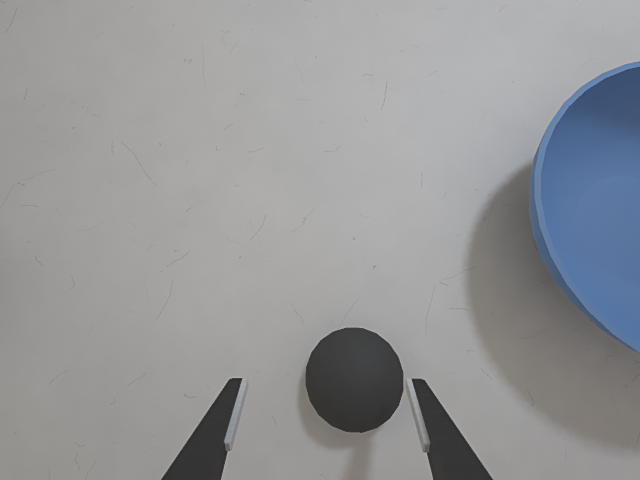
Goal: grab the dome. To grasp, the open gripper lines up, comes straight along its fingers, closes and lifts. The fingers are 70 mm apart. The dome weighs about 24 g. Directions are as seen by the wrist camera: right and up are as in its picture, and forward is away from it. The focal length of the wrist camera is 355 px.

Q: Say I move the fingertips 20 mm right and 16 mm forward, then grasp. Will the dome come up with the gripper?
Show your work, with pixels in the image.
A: Open fingertips: (295, 368) and (437, 369)
Their height above the table: 21 mm
Way in: clear.
The fingers overlap it by 8 mm from their tips.
They meet a corner or a slope.
That's too steep for friction to hold.
Answer: No
